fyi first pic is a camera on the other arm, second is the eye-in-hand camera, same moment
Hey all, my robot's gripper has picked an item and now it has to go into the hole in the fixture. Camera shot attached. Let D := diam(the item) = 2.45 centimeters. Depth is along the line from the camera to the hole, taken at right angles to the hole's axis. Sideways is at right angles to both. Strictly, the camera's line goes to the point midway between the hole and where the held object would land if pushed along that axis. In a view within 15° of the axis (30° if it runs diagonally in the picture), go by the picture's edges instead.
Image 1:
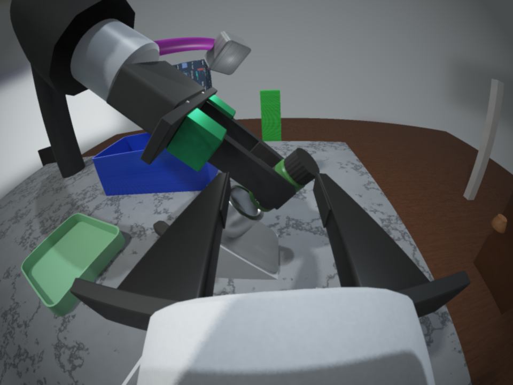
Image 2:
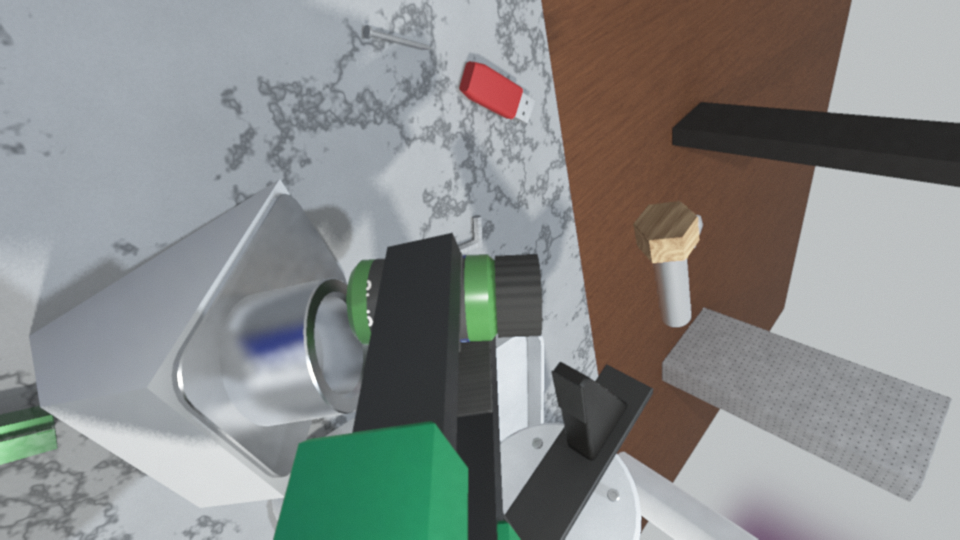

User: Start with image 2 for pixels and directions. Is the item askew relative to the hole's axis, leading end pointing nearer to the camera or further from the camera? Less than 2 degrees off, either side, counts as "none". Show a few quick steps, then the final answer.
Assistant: If it were straight, the item would be seen about 65° from end-on
It's seen about 73° from end-on
Its tail end leans 73 - 65 = 8° further from the camera, so its leading end points nearer to the camera
Answer: nearer
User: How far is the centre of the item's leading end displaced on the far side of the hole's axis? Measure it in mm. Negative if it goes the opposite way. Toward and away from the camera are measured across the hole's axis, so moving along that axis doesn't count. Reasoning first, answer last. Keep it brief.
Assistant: Image 2: leading end at (358, 302), hole at (344, 343)
Image 1: leading end at (259, 199), hole at (245, 200)
Let g be the gap along the axis, d the offset away from image 2's camera, and s the offset downward in image 2
s ≈ -10.9 mm
In image 2 it looks 5.6 mm out along the axis: 0.88 g + 0.47 d + 0.02 s = 5.6
In image 1 it looks 7.6 mm across the axis (down is positive): 0.91 d - 0.42 s = 7.6
Solving: g = 4.8 mm, d = 3.3 mm
Answer: 3.3
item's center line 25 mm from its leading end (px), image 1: (281, 182)
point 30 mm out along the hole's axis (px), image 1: (271, 174)
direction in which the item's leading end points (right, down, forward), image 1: [-0.63, 0.51, 0.59]
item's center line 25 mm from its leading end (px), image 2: (444, 298)
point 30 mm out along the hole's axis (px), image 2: (445, 325)
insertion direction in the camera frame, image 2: [-0.96, 0.20, 0.18]
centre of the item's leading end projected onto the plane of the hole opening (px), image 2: (343, 305)
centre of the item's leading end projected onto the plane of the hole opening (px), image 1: (255, 203)
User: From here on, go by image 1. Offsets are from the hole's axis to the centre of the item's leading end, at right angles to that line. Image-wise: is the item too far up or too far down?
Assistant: Too far down
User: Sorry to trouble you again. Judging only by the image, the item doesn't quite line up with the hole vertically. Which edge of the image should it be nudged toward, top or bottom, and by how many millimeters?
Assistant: Top, 7.4 mm
